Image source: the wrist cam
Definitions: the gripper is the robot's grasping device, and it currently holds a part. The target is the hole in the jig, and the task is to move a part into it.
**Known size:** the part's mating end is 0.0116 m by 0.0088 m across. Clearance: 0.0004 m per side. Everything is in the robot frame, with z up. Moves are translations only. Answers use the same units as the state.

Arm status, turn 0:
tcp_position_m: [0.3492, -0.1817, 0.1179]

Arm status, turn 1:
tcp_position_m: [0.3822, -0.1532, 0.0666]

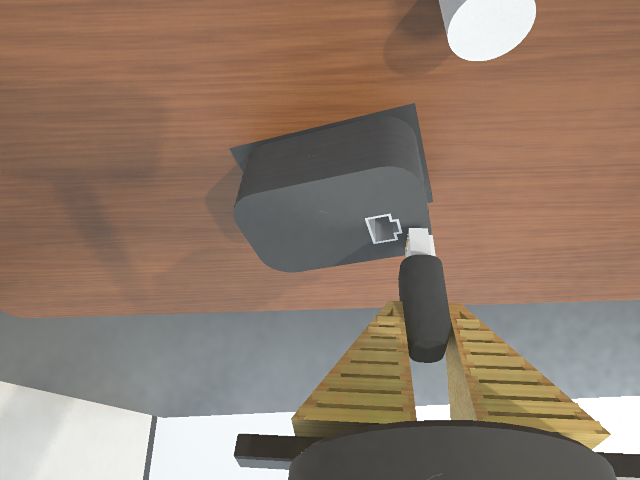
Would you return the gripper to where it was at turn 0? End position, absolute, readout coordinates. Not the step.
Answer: [0.3492, -0.1817, 0.1179]
